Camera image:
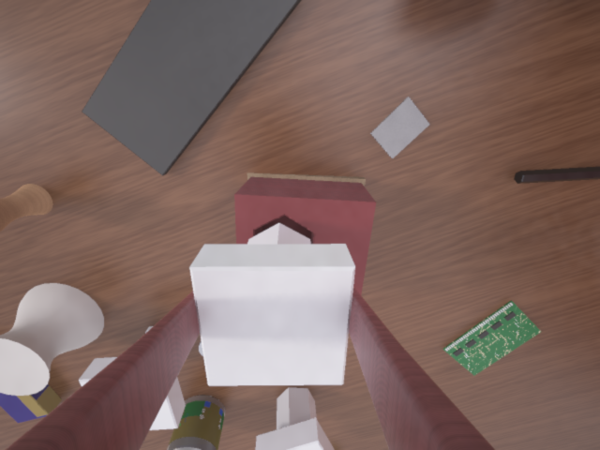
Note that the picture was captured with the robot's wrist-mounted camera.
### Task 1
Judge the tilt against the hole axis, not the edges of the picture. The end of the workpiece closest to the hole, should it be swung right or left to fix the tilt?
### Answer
It should be swung right.

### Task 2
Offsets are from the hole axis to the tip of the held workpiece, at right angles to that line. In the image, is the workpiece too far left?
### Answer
Yes

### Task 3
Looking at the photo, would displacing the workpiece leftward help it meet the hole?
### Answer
No

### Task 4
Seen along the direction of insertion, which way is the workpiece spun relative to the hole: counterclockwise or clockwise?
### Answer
It's spun counterclockwise.

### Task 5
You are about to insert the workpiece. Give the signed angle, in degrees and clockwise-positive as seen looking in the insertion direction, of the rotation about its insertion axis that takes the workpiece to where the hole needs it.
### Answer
+2°

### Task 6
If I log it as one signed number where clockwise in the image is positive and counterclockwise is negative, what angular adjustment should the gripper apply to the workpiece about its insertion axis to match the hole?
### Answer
2°
